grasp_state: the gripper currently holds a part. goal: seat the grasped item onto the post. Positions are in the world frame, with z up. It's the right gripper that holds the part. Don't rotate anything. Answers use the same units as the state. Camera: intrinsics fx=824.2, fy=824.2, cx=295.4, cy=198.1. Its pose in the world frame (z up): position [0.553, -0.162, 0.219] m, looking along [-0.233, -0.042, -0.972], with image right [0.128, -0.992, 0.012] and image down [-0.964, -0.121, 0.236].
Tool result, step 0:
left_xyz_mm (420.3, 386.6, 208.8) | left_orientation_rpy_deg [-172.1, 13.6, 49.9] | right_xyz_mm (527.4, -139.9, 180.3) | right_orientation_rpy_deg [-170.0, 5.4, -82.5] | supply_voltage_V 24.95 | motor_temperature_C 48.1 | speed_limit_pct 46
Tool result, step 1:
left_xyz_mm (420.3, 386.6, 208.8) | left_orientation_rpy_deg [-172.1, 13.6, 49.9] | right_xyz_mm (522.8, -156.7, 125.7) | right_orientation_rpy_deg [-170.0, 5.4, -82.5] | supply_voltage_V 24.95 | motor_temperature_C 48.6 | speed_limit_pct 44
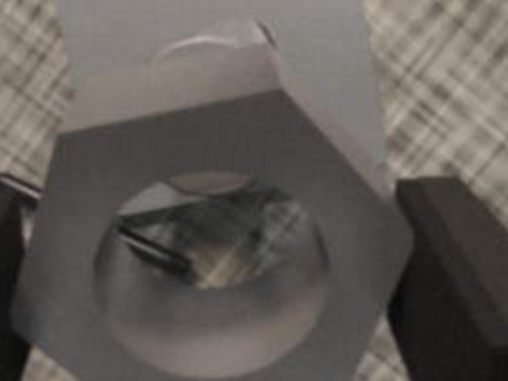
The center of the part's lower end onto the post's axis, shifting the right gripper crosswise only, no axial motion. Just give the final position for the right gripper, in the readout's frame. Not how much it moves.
(531.4, -154.2, 125.7)
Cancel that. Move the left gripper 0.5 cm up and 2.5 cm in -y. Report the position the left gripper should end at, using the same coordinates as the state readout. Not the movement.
(420.3, 361.6, 213.8)
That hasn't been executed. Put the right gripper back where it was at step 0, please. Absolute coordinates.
(527.4, -139.9, 180.3)
